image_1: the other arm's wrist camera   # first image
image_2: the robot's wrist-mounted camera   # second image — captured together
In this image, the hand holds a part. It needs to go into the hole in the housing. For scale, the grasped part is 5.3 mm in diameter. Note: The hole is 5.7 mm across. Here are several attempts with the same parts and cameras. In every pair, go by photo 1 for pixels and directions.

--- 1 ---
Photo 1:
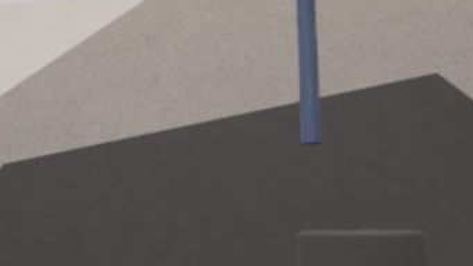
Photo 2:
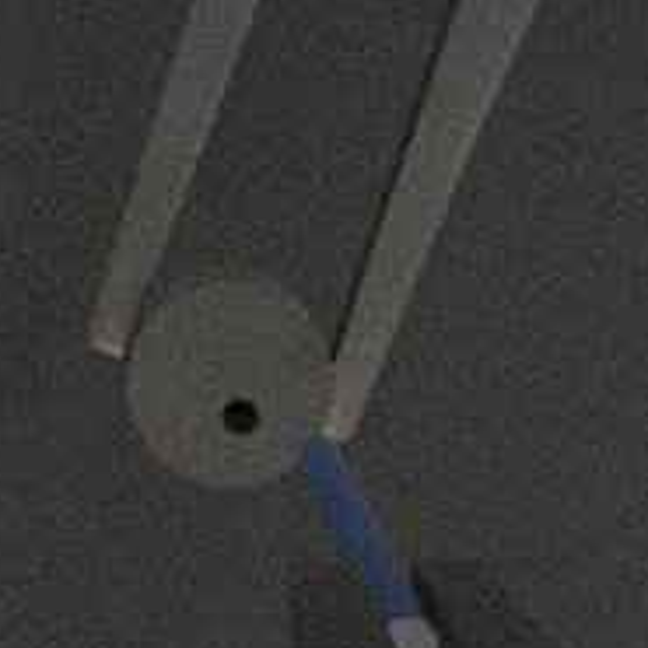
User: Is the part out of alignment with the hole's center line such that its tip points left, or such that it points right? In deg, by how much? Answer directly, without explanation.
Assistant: 0.7° right

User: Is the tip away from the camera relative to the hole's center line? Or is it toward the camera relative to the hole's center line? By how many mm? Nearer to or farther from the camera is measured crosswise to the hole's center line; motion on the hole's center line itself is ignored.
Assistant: 4.8 mm toward

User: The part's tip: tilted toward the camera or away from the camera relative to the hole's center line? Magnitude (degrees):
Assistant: 0.3° away

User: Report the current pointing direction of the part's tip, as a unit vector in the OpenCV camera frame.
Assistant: [0.02, 0.97, -0.23]

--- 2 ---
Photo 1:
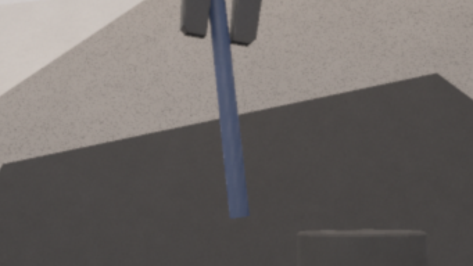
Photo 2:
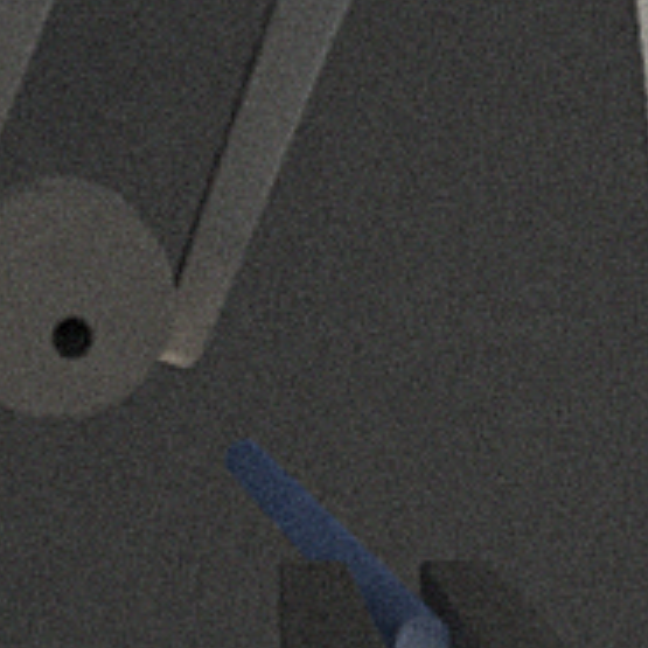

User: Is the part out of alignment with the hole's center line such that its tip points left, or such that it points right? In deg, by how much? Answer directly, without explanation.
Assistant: 6.2° right

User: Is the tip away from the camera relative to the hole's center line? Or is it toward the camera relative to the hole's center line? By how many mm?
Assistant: 5.4 mm away

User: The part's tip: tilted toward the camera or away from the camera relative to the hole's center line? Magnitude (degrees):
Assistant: 3.2° away

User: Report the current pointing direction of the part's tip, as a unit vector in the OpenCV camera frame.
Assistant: [0.12, 0.98, -0.19]

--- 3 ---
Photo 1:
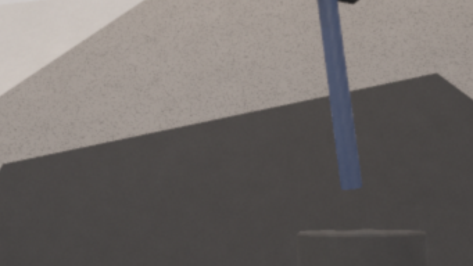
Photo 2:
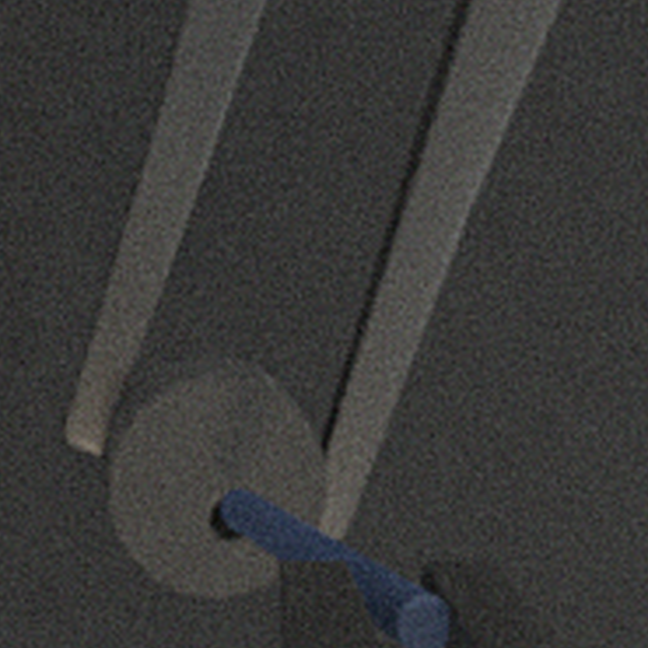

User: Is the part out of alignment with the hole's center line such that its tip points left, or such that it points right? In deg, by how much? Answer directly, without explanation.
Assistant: 5.0° right

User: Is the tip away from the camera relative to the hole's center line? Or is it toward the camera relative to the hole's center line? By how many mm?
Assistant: 4.3 mm toward

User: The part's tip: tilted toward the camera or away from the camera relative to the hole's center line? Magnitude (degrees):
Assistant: 10.0° away

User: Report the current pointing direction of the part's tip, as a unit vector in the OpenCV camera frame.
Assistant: [0.12, 0.99, -0.08]

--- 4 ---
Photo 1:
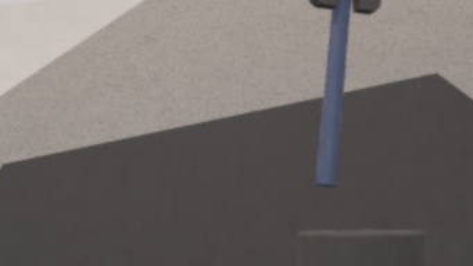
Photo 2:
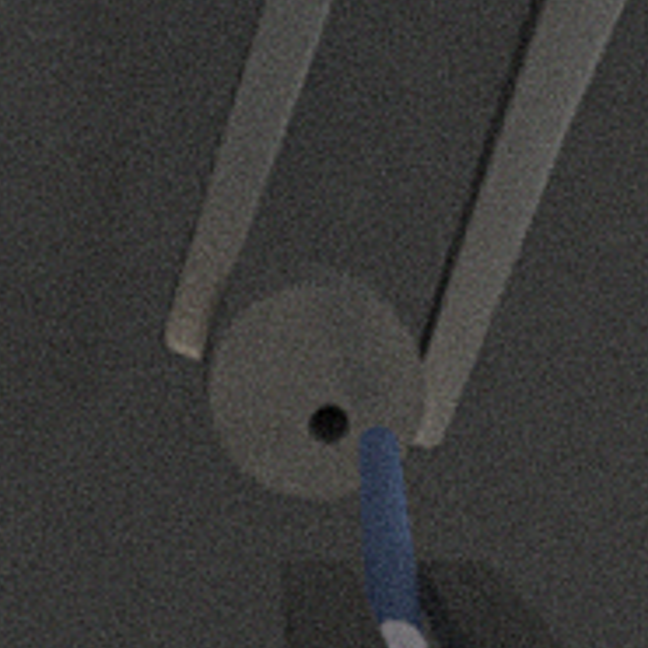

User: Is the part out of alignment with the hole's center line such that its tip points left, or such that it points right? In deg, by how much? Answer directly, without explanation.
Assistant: 6.8° left

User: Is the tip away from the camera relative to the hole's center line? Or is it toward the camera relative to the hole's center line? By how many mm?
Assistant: 2.8 mm toward

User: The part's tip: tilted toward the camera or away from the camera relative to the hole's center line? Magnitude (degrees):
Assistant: 3.7° toward

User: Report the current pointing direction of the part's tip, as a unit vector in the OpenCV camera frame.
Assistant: [-0.12, 0.95, -0.28]

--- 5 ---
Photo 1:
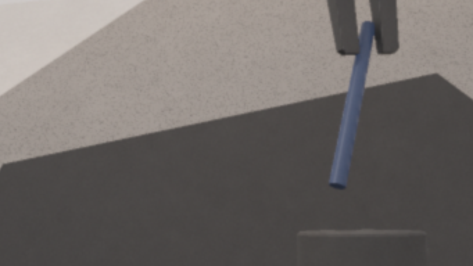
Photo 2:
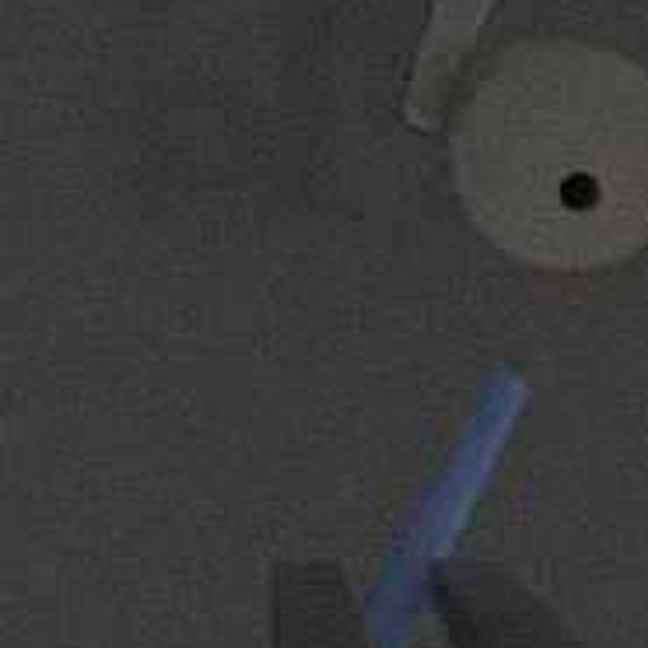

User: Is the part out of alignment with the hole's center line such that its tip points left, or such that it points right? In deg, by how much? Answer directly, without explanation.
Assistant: 12.4° left

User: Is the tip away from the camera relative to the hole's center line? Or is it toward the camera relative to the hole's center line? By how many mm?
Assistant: 26.5 mm away

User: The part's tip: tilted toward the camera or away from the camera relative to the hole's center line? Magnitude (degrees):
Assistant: 17.9° toward

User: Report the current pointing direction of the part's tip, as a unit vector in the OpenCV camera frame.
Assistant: [-0.24, 0.84, -0.48]

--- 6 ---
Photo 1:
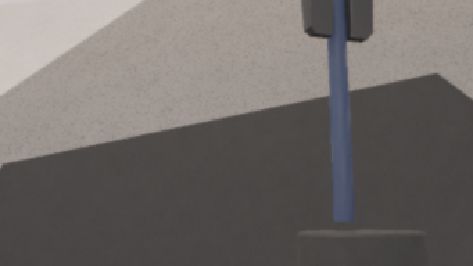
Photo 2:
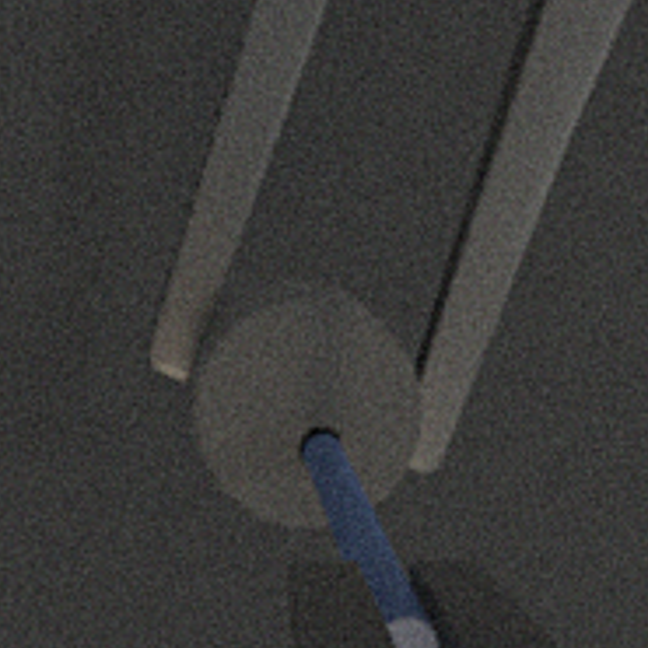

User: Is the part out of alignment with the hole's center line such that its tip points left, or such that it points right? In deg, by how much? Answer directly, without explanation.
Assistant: 0.0°

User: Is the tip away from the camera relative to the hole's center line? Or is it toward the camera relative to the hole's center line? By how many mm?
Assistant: 0.0 mm

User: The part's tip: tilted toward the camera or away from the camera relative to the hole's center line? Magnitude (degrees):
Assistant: 0.0°

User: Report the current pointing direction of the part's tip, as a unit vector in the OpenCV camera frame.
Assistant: [0.01, 0.97, -0.24]
